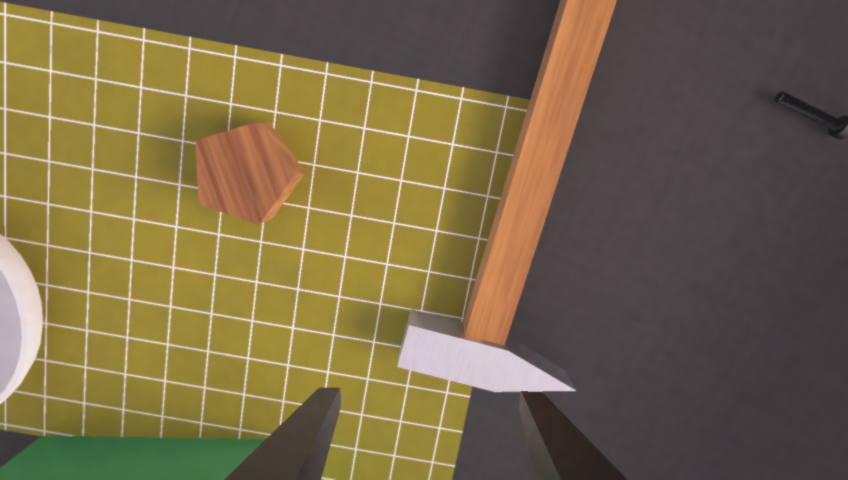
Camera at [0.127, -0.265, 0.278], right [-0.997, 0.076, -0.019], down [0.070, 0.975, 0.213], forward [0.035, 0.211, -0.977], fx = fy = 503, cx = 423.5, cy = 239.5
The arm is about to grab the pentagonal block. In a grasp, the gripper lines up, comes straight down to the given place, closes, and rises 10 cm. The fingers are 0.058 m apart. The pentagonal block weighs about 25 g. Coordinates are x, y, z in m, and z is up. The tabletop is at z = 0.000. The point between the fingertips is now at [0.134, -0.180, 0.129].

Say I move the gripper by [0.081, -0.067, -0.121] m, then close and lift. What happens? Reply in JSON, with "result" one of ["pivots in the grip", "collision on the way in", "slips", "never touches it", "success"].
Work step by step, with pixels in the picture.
Open fingertips: [219, 175] and [326, 176]
Their height above the table: 0.008 m
Way in: a finger hits the pentagonal block at [206, 171].
Answer: {"result": "collision on the way in"}

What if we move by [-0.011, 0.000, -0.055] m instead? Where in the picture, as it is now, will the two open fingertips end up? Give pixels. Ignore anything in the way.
[389, 328] and [524, 330]

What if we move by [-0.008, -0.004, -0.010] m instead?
[368, 368] and [538, 371]

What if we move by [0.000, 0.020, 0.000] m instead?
[347, 449] and [521, 453]
